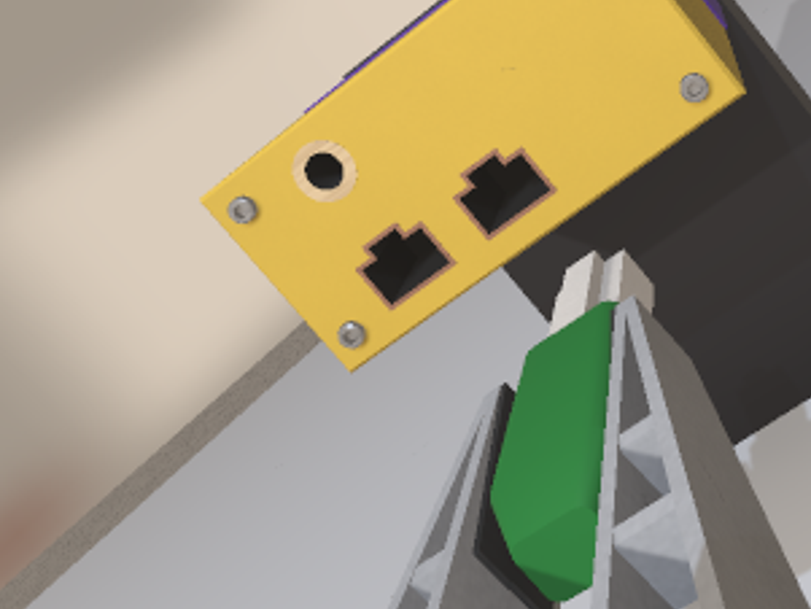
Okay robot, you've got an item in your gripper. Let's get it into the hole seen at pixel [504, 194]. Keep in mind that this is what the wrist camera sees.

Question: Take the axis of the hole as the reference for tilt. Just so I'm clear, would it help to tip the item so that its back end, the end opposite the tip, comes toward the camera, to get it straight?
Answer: Yes
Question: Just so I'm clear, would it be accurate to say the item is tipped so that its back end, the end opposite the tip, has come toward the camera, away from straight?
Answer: No
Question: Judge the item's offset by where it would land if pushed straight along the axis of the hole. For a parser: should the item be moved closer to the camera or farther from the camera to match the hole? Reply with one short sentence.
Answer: It should be moved closer to the camera.
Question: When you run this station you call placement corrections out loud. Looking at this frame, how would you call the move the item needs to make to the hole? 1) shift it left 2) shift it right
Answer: 1
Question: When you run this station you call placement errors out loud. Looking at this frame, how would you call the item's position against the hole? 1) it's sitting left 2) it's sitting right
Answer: 2
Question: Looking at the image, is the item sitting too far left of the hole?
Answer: No
